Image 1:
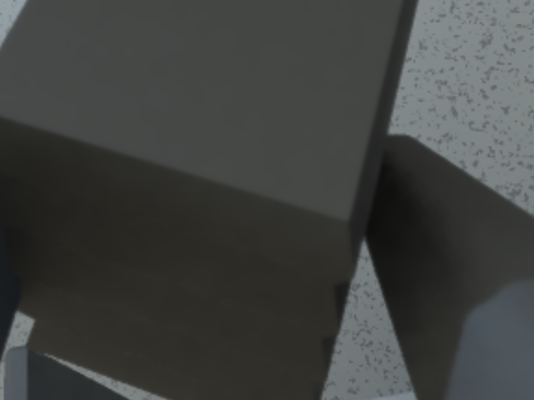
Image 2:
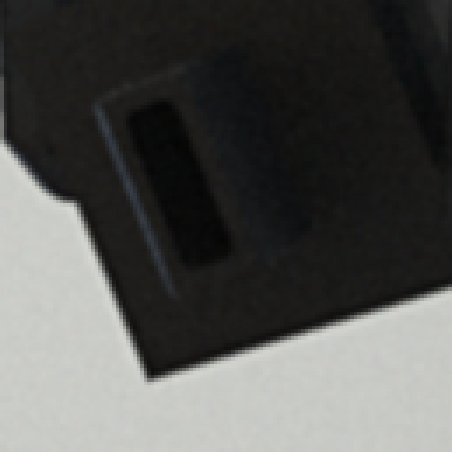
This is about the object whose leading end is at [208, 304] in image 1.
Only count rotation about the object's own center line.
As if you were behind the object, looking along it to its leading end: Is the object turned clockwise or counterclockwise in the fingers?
Clockwise
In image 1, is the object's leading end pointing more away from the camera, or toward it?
Away
